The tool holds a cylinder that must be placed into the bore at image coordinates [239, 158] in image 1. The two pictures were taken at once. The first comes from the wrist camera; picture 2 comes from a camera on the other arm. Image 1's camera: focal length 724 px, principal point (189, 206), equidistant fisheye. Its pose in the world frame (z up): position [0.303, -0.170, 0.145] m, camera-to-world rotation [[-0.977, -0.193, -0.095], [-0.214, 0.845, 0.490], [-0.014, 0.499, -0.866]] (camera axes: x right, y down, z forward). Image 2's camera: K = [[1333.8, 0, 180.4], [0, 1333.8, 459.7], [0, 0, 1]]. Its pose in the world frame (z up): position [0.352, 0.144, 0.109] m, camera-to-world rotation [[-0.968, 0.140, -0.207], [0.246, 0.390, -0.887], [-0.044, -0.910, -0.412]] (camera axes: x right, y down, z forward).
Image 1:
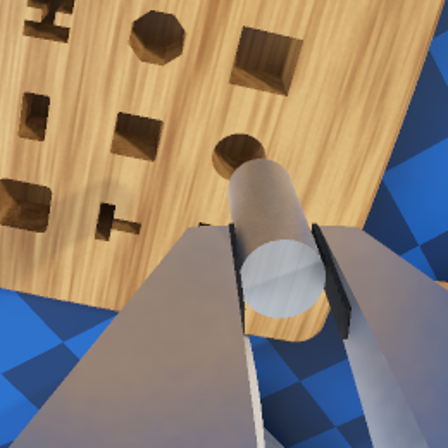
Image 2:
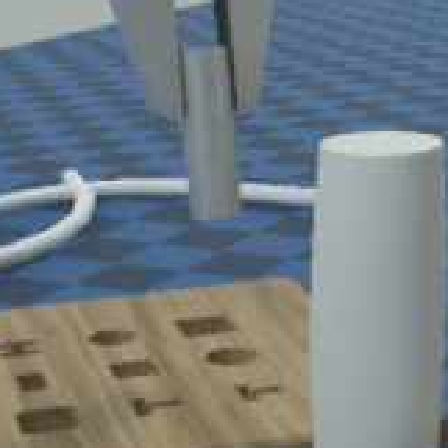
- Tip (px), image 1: (260, 189)
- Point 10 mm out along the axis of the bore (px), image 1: (241, 181)
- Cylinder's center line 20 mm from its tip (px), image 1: (272, 238)
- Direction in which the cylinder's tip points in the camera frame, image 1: [0.01, -0.35, 0.94]
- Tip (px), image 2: (217, 215)
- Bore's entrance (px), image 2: (231, 356)
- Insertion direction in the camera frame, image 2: [0.04, 0.91, 0.41]
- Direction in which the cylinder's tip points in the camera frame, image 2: [0.11, 0.96, 0.27]
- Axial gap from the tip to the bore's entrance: 27.8 mm
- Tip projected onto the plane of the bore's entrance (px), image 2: (221, 343)
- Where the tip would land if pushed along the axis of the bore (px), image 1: (250, 121)
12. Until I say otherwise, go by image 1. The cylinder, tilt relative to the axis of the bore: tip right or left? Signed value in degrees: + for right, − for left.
-2
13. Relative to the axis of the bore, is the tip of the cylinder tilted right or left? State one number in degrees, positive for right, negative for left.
-2
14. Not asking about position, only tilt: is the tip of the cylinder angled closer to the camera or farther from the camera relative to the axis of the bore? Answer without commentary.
Farther
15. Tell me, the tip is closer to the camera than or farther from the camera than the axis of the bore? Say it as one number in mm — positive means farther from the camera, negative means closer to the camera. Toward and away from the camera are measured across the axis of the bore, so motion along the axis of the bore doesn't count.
-7.6
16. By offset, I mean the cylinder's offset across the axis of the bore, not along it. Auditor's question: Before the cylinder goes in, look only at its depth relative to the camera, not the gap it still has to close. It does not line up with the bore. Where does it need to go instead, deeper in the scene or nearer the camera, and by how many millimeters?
Deeper in the scene, 7.6 mm
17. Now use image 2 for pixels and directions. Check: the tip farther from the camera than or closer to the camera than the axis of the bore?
Farther
